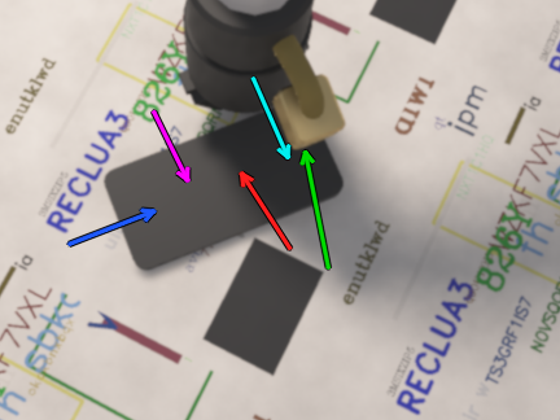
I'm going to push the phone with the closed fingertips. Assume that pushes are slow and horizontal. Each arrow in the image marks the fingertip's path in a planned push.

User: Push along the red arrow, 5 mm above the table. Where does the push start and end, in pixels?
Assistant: From (289, 248) to (241, 173)

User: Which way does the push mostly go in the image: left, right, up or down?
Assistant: up

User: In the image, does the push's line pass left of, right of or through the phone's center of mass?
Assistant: Right of it

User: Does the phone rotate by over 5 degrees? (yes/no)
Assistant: yes
